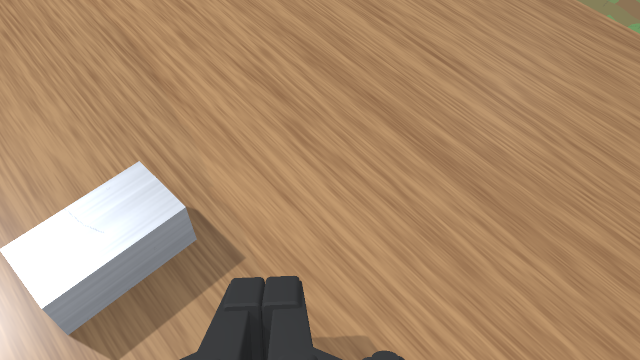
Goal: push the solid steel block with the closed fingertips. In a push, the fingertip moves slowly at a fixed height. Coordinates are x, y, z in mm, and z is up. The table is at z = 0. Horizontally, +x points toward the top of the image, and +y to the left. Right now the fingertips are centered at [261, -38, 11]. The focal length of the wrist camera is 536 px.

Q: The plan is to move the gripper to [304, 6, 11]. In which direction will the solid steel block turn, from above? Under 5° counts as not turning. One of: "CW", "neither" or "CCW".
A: CCW

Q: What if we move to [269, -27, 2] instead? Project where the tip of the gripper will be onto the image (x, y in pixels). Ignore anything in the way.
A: [227, 301]

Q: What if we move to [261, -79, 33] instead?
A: [449, 275]

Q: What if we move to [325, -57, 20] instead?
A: [339, 103]

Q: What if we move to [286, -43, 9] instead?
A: [289, 235]

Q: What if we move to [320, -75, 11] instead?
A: [396, 136]
